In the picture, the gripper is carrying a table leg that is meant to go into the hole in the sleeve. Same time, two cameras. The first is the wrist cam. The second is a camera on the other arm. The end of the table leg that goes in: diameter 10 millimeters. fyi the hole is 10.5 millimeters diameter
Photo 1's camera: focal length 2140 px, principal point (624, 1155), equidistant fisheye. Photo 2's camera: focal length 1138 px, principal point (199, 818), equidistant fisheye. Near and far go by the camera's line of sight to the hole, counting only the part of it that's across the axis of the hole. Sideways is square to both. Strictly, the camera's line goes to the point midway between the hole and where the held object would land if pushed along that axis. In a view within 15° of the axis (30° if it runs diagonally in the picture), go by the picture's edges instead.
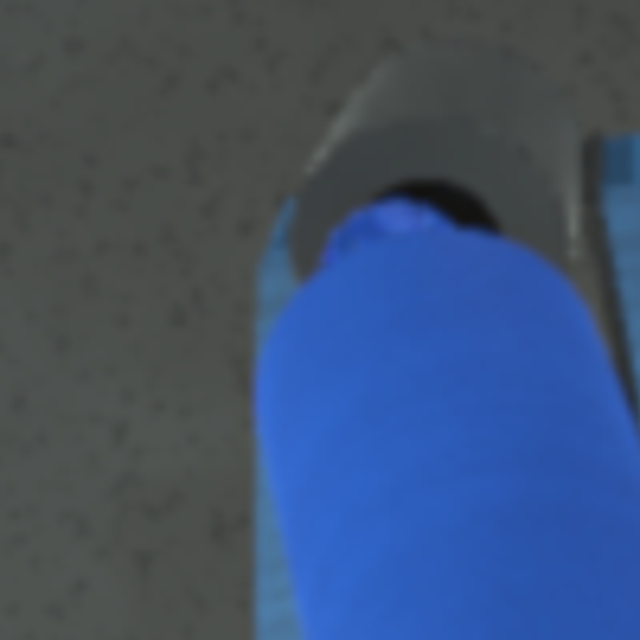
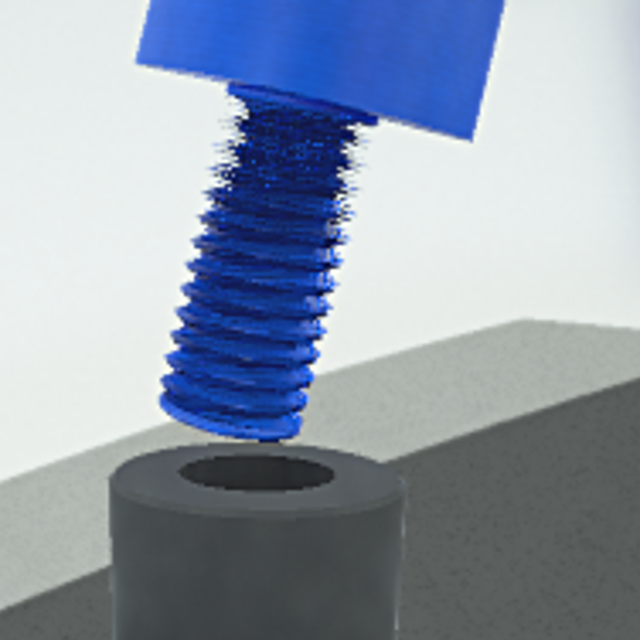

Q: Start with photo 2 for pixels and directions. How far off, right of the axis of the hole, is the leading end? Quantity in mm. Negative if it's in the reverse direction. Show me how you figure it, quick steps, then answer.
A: Leading end at (228, 417), hole at (257, 472)
Gap along the axis ≈ 3.6 mm
Pushed straight in, it lands at (227, 470)
Its miss has a component of 30.1 px left
Scale that way ≈ 14.99 px/mm
Offset = 30.1 / 14.99 = 2.0 mm
Answer: -2.0

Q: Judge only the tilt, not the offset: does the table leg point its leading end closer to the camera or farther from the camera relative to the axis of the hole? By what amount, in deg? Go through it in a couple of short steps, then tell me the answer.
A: If it were straight, the table leg would be seen about 79° from end-on
It's seen about 75° from end-on
Its back end leans 79 - 75 = 4° closer to the camera, so its leading end points farther from the camera
Answer: 4° farther

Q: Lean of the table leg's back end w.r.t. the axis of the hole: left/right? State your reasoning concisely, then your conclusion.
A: Leading end at (228, 417)
20 mm back along its center line: (297, 124)
If it were straight, that would be at (229, 117)
The difference has a component of 67.7 px right
At about 16.28 px/mm, that's 67.7 / 16.28 = 4.2 mm
Its back end leans asin(4.2 / 20) = 12° that way, so its leading end points left
Answer: right
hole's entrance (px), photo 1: (428, 247)
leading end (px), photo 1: (393, 265)
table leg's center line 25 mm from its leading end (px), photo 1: (437, 412)
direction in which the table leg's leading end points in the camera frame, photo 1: [-0.20, -0.69, 0.69]
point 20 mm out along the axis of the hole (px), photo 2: (261, 173)
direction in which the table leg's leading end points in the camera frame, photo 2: [-0.20, 0.79, 0.58]
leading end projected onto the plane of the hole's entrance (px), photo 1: (399, 249)

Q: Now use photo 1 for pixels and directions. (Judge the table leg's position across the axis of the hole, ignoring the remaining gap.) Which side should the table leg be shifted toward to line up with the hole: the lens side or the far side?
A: the lens side

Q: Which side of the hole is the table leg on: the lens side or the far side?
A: the far side
